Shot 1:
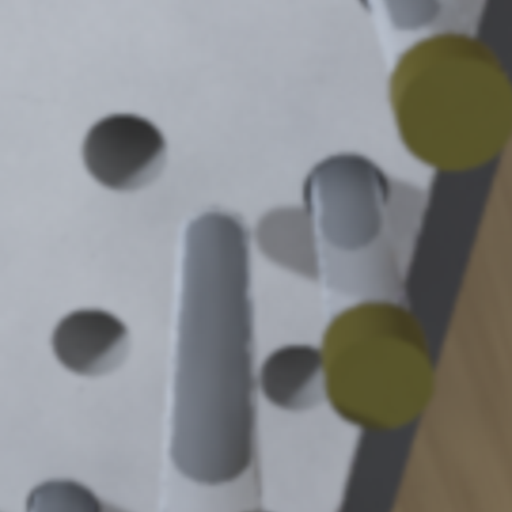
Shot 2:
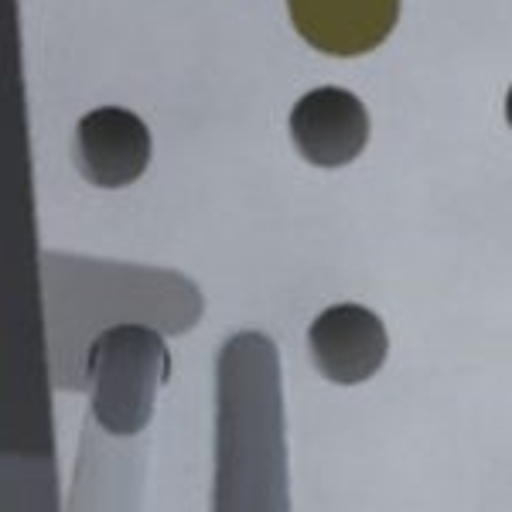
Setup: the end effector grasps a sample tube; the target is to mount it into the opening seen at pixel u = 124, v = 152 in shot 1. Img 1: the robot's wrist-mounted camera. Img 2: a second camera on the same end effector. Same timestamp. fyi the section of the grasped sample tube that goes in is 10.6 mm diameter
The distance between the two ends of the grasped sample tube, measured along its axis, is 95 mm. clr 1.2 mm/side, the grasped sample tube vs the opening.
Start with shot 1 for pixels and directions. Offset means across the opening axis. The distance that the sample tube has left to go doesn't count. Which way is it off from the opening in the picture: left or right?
Right
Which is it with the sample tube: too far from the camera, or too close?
Too far from the camera, 6.8 mm.
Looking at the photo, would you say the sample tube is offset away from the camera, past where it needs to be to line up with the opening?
Yes
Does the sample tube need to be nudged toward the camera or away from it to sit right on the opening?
Toward it
